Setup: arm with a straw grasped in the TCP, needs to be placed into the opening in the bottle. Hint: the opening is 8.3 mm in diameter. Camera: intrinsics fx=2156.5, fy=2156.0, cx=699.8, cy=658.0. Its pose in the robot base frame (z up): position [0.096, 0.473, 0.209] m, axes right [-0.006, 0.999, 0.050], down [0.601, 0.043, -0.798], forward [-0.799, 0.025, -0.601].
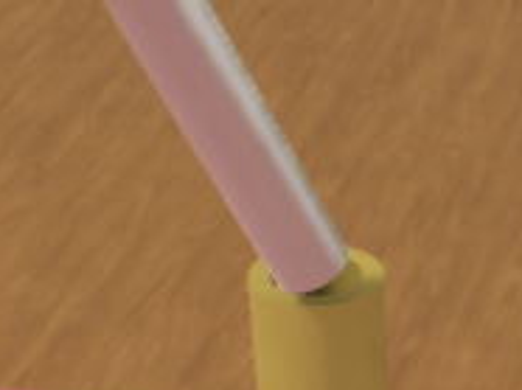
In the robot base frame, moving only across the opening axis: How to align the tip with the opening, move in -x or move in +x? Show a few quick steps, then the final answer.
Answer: Move right ≈ 0.3 mm, along [-0.18, 0.98, 0.00]
Move away from the camera ≈ 5.0 mm, along [-0.98, -0.18, 0.00]
x: 0.3 × -0.18 + 5.0 × -0.98 = -5.0 mm
Answer: -x

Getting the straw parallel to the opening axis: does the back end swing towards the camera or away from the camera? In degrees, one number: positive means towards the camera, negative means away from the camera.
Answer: -10

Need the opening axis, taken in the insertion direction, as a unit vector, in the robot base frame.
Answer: [0.00, 0.00, -1.00]

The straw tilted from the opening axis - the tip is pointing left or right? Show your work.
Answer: Tip at [311, 265]
20 mm back along its center line: [204, 83]
If it were straight, that would be at [297, 45]
The difference has a component of 95.4 px left
At about 12.47 px/mm, that's 95.4 / 12.47 = 7.7 mm
Its back end leans asin(7.7 / 20) = 23° that way, so its tip points right
Answer: right

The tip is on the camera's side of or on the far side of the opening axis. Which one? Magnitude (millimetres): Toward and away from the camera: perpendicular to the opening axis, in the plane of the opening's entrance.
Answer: 5.0 mm to the camera's side

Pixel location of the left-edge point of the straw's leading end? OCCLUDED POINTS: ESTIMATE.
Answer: [275, 279]

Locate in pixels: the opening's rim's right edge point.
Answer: [362, 272]

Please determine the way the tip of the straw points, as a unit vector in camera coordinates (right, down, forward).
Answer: [0.30, 0.60, 0.74]

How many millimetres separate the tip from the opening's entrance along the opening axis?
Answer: 3.4 mm

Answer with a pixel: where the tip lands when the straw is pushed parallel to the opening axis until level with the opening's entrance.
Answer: [314, 300]

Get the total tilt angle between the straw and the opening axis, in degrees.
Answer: 25
